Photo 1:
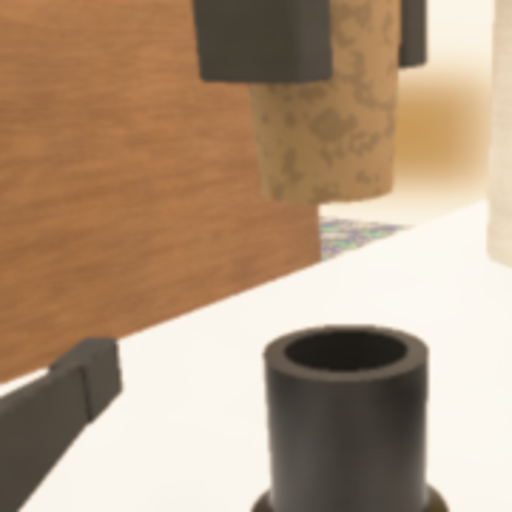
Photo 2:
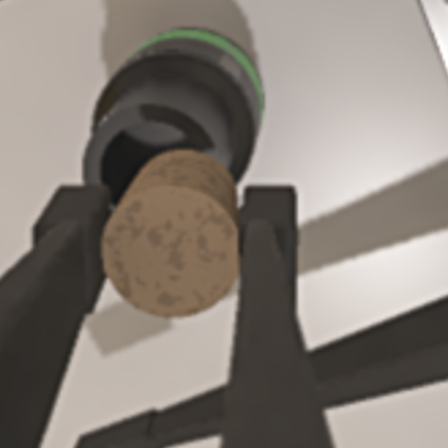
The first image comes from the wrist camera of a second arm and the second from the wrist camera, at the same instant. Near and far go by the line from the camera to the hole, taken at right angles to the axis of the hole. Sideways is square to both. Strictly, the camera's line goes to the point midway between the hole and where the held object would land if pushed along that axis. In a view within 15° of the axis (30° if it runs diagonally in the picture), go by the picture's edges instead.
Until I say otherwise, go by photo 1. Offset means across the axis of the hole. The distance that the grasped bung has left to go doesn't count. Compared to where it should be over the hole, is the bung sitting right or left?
left

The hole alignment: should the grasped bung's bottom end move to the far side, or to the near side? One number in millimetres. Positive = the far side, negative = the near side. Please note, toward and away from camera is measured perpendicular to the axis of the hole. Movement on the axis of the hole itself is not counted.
10

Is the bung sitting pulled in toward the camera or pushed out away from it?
Pulled in toward the camera, 10 mm.
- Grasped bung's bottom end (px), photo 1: [327, 190]
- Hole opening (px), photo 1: [346, 349]
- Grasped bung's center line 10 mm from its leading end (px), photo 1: [324, 113]
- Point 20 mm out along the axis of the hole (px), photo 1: [344, 225]
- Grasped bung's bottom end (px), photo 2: [185, 201]
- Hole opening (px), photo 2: [151, 173]
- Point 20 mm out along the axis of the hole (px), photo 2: [135, 204]
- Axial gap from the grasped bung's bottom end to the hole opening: 27 mm
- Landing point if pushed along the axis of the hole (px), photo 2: [202, 160]
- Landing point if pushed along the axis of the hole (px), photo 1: [332, 372]
